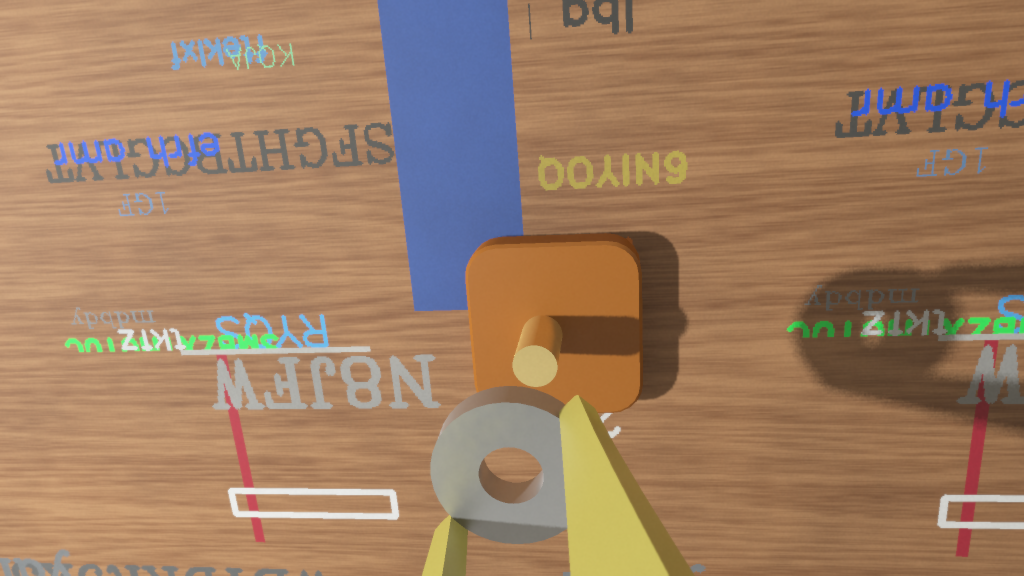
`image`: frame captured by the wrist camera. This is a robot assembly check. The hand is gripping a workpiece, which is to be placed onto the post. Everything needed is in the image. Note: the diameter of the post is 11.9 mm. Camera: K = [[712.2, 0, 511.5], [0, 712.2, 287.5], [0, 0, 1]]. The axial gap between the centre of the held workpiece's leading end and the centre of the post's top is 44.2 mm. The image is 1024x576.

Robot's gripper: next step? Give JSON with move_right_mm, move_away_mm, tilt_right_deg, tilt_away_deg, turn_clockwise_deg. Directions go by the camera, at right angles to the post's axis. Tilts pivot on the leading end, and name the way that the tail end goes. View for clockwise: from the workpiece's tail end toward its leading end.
{"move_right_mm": -0.1, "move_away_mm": -0.3, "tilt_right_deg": -1, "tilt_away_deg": -1, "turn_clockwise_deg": 0}
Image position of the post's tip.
x=534, y=366
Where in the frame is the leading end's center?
x=514, y=455
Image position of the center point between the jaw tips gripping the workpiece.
x=511, y=466
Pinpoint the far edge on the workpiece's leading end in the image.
x=500, y=519
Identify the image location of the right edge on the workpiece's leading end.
x=591, y=473
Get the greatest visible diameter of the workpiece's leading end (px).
156 px
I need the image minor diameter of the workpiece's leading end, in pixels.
134 px
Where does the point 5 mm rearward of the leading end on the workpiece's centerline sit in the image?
x=512, y=469
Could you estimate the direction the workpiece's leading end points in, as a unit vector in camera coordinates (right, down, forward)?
[0.10, -0.32, 0.94]
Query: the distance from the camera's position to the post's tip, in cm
18.9 cm
